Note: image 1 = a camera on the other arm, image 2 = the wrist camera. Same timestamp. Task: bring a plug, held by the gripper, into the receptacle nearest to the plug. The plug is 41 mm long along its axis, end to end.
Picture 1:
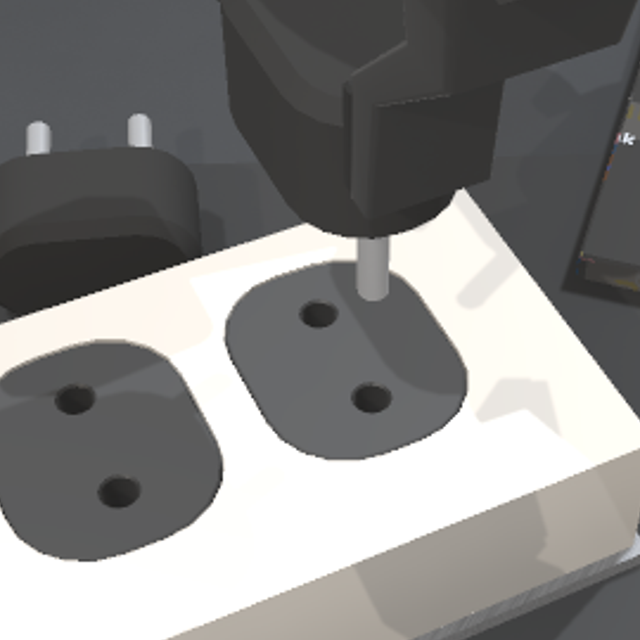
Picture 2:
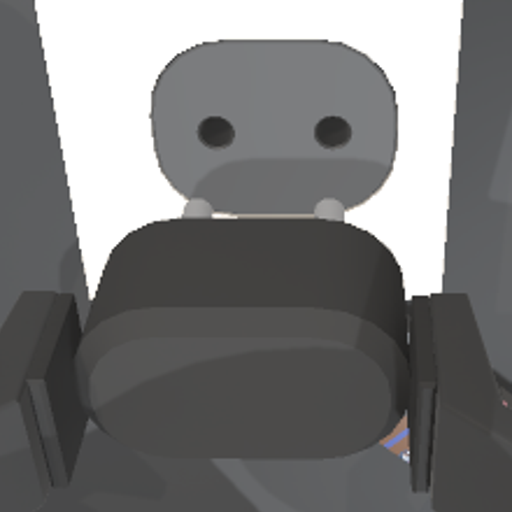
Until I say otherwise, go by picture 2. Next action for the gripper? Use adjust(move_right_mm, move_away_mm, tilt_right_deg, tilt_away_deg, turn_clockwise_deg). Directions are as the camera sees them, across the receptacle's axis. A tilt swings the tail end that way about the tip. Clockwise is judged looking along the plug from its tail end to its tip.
adjust(0.1, -0.2, 0, 0, 0)

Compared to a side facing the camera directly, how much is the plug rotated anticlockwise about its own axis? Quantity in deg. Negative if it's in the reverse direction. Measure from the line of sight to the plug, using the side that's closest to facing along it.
+9
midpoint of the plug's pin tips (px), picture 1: (344, 248)
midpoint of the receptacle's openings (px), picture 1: (344, 354)
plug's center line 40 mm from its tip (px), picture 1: (339, 16)
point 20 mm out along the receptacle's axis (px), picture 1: (342, 262)
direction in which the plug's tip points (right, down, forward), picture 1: [-0.01, 0.64, 0.77]
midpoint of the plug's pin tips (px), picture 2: (264, 209)
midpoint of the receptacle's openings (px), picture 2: (274, 133)
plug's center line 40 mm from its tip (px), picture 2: (240, 397)
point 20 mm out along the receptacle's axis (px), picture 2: (266, 197)
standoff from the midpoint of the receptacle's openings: 22.9 mm
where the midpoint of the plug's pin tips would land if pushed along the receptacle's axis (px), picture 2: (273, 134)
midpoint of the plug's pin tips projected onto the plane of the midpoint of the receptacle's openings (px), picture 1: (346, 354)
